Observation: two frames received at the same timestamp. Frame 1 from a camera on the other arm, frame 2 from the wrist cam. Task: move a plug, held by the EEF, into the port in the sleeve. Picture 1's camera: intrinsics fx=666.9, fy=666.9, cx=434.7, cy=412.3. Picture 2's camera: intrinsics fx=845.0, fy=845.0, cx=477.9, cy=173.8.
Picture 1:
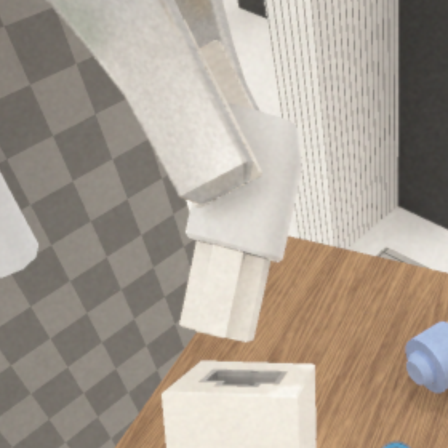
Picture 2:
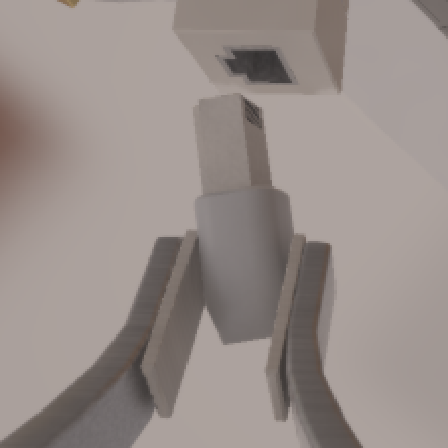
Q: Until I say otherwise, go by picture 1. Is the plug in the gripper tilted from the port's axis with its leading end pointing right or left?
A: Left
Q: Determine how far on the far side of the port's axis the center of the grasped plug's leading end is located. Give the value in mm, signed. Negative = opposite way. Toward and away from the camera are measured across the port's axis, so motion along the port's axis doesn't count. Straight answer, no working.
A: -2
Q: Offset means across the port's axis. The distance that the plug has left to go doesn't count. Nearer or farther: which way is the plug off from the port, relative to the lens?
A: Nearer
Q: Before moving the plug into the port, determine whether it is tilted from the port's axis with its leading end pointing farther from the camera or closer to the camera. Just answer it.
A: Closer
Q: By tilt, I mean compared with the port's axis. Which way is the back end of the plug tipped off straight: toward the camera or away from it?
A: The back end is tipped away from the camera.
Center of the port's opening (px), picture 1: (245, 376)
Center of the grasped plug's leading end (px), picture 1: (217, 333)
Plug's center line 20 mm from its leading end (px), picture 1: (241, 221)
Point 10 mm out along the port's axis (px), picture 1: (242, 323)
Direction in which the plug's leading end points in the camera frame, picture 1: [-0.25, 0.96, 0.12]
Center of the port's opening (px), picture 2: (262, 66)
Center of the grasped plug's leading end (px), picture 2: (231, 103)
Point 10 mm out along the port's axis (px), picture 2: (255, 120)
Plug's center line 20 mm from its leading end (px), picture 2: (246, 225)
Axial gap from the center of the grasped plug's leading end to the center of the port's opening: 9 mm
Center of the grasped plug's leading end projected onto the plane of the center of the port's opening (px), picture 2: (237, 55)
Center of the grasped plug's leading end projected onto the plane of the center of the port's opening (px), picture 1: (220, 380)
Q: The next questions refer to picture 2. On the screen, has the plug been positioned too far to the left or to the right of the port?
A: It has been positioned too far to the left.
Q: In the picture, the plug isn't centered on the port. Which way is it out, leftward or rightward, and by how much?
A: Leftward, 4 mm
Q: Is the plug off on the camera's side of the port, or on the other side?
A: the camera's side
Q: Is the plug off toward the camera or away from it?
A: toward
